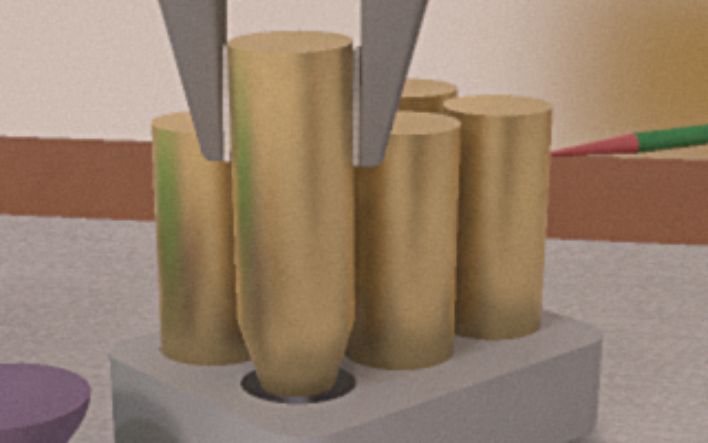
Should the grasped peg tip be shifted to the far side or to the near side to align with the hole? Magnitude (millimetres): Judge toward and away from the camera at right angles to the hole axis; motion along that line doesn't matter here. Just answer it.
far side, 1.0 mm
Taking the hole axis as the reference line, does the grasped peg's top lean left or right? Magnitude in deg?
left, 1°
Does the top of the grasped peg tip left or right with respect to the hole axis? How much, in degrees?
left, 1°
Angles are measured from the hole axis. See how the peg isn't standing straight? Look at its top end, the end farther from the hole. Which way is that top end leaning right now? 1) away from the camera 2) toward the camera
2
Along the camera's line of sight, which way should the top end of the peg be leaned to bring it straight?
Away from the camera
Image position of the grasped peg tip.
(297, 382)
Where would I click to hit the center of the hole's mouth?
(298, 382)
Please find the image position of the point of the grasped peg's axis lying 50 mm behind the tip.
(292, 166)
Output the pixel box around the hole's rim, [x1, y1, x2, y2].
[240, 362, 356, 404]
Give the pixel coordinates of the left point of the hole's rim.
(240, 382)
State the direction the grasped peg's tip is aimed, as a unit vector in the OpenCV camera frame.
[0.02, 0.92, 0.39]
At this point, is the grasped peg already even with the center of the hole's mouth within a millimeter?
yes
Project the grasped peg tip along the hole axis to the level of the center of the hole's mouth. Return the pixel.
(297, 383)
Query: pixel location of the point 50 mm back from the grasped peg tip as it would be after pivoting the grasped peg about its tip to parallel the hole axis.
(296, 164)
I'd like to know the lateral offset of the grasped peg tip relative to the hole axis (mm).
1.0 mm
